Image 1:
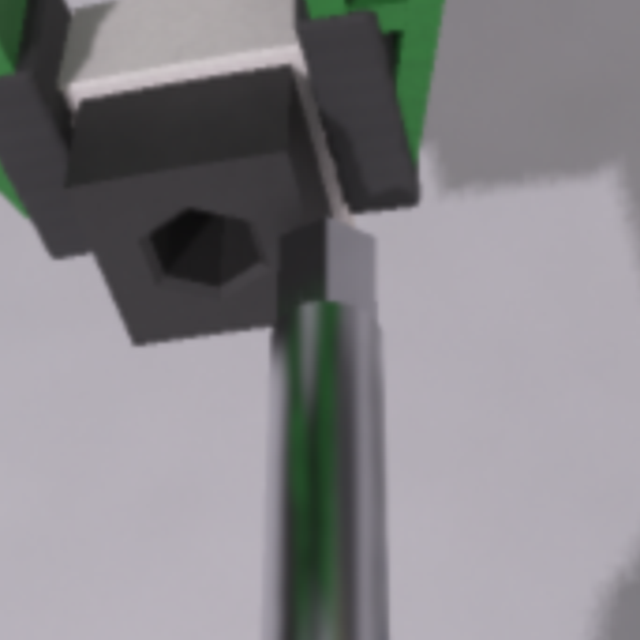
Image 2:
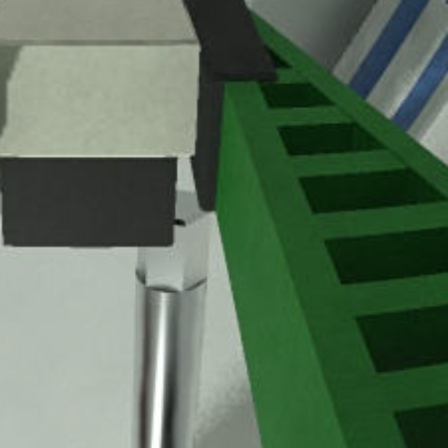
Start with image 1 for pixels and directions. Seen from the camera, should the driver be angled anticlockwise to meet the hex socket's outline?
Yes
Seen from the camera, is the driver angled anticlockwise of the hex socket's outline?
No
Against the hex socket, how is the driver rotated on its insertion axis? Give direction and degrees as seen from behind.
Clockwise 11.3°
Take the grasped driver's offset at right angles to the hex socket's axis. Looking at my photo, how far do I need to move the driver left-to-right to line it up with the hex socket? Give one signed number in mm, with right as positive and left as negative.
-9.8 mm
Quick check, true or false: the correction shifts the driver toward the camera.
False
